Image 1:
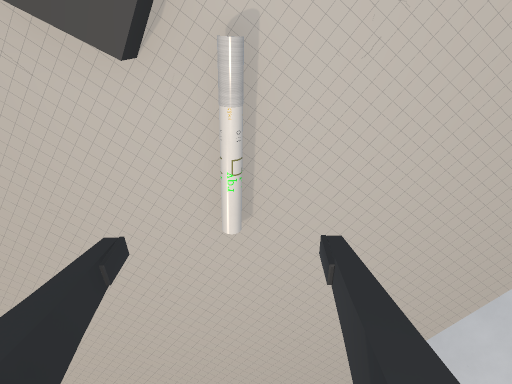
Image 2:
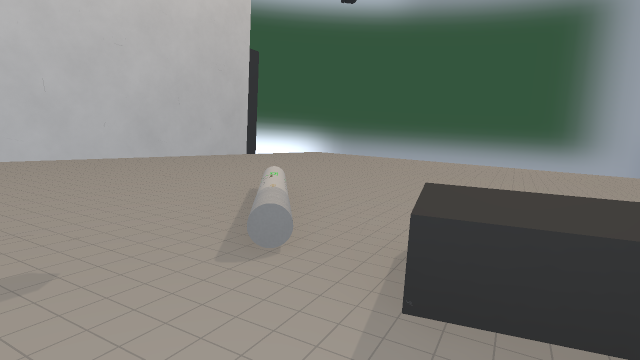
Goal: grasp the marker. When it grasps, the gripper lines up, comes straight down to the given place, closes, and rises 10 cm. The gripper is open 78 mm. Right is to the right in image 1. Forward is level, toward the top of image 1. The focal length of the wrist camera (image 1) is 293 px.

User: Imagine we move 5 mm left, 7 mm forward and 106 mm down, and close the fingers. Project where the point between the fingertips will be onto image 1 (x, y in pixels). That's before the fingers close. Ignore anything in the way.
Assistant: (232, 142)

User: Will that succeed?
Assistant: Yes

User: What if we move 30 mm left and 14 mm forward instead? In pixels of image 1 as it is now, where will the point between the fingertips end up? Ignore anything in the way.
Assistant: (141, 214)

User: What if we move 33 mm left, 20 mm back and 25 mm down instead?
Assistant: (166, 243)
